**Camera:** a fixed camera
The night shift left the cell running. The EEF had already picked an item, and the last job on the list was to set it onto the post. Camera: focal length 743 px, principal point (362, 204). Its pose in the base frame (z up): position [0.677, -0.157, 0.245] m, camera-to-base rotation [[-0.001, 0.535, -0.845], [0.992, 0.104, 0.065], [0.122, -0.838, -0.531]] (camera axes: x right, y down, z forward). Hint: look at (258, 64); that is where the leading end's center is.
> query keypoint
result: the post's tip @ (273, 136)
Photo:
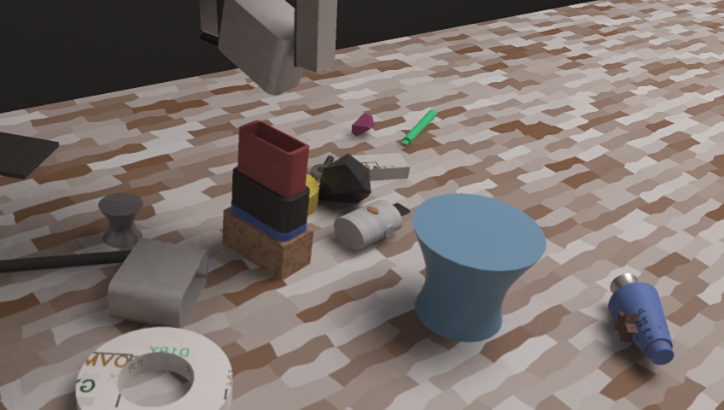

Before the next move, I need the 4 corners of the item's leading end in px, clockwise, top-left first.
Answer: (213, 45), (246, 32), (304, 83), (272, 98)
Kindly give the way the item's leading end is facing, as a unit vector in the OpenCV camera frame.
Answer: [-0.25, 0.62, 0.74]
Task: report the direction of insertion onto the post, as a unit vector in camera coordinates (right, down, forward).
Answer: [-0.12, 0.84, 0.53]
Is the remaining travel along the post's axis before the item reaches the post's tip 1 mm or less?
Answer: No
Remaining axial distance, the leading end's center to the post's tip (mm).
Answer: 30.5 mm
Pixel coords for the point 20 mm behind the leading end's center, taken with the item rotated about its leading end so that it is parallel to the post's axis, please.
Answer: (260, 25)
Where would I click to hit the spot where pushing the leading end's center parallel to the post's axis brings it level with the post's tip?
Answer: (255, 120)
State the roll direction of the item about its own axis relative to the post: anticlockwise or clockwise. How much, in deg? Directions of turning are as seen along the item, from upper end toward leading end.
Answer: 1 degree clockwise
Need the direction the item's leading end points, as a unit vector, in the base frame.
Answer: [-0.30, -0.14, -0.94]
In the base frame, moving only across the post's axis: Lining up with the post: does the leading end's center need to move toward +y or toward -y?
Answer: +y
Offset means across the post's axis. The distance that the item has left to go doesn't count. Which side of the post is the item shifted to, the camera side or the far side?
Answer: The far side, 16.9 mm.
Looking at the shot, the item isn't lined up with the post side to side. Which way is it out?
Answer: Left
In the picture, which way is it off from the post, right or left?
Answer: left
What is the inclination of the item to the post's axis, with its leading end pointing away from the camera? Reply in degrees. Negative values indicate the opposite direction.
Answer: 18
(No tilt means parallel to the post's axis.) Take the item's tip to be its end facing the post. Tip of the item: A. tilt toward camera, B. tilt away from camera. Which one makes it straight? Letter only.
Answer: A
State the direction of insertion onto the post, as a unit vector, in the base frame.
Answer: [0.00, 0.00, -1.00]
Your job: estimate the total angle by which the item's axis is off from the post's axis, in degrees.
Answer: 19
